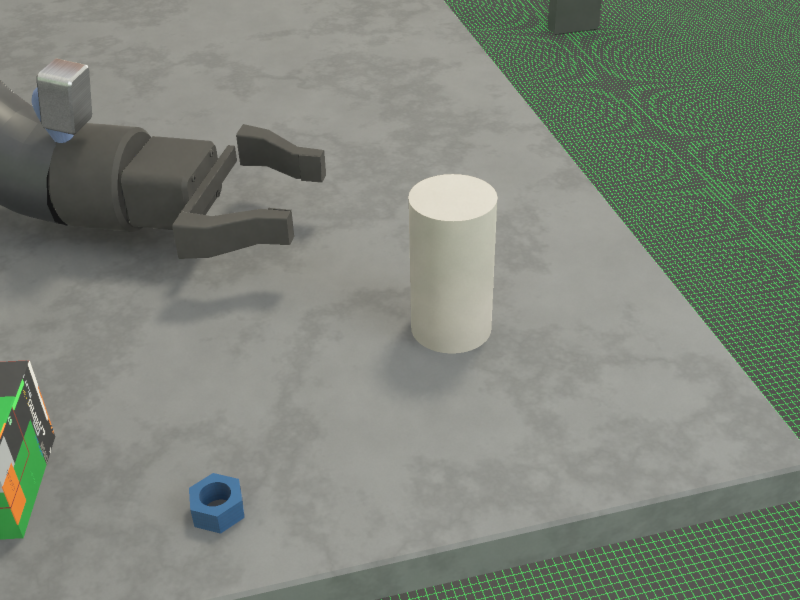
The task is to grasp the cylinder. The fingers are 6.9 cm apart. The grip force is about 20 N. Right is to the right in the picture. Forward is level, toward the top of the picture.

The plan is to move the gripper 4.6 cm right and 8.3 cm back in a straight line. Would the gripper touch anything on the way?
No.
